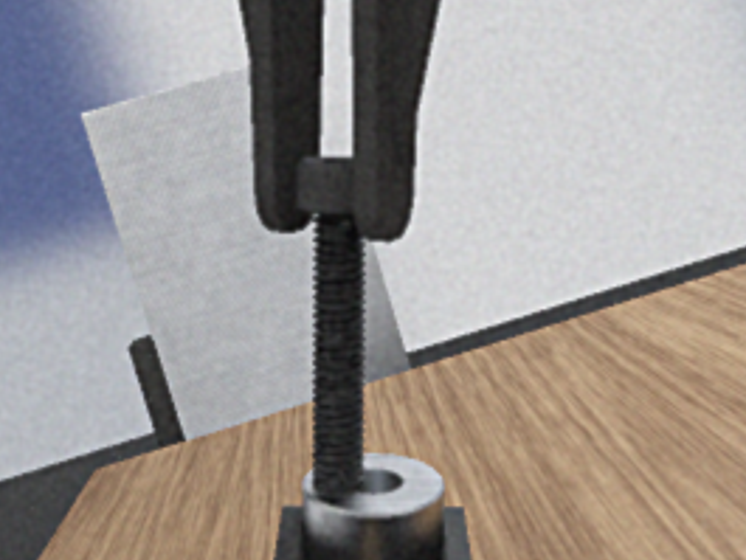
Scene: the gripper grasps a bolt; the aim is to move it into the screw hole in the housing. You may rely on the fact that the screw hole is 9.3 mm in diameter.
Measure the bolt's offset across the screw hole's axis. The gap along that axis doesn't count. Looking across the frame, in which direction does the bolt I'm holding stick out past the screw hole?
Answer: To the left.

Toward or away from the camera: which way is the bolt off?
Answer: Toward the camera

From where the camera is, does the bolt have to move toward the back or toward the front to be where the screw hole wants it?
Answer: back
